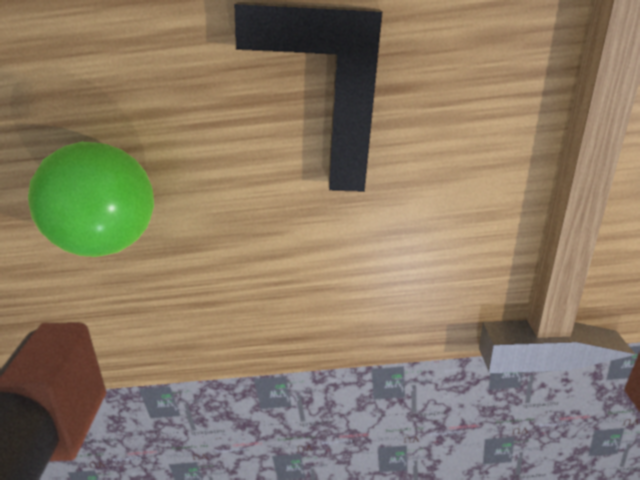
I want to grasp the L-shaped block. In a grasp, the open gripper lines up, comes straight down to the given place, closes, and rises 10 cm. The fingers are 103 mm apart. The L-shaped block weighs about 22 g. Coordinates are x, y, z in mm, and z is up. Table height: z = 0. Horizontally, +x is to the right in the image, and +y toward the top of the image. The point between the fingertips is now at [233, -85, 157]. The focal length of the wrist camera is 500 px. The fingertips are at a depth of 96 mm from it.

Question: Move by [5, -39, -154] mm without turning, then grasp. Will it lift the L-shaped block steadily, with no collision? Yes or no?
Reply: No

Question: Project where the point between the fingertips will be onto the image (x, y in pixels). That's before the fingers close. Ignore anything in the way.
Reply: [345, 202]

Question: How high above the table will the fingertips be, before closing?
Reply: 4 mm

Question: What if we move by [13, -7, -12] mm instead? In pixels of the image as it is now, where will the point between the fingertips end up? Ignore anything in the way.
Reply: [420, 343]
